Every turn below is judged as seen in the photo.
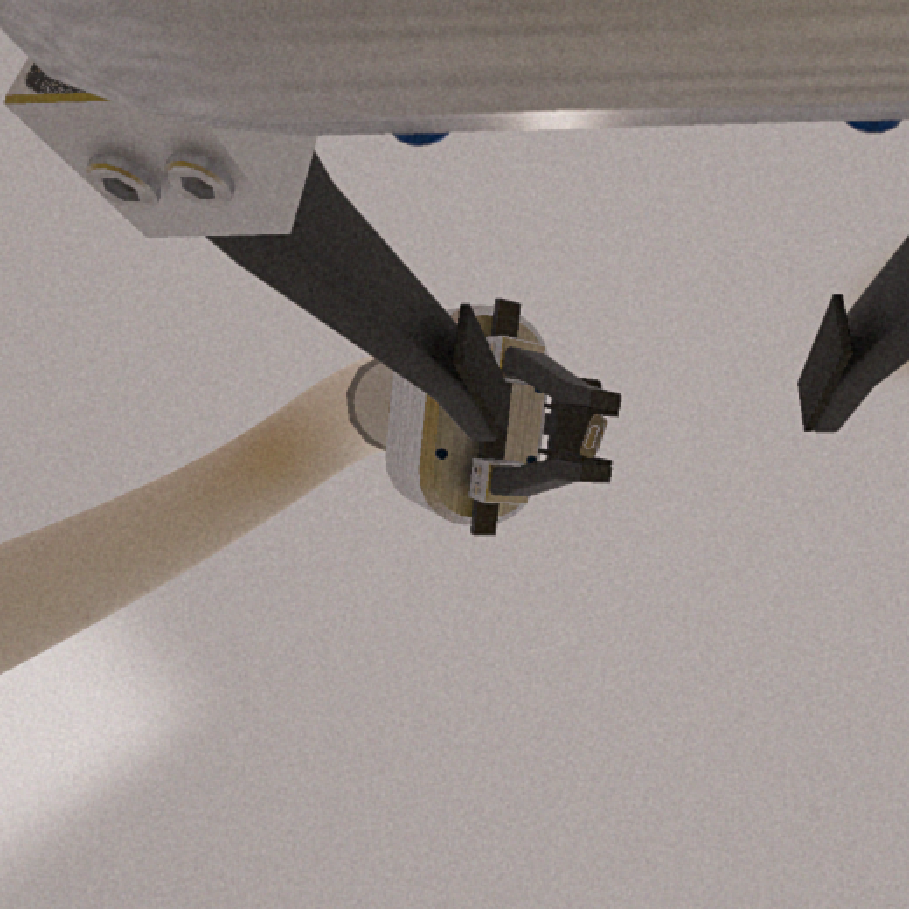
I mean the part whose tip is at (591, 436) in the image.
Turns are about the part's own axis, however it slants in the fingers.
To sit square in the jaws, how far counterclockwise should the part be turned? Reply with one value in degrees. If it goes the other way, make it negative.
11
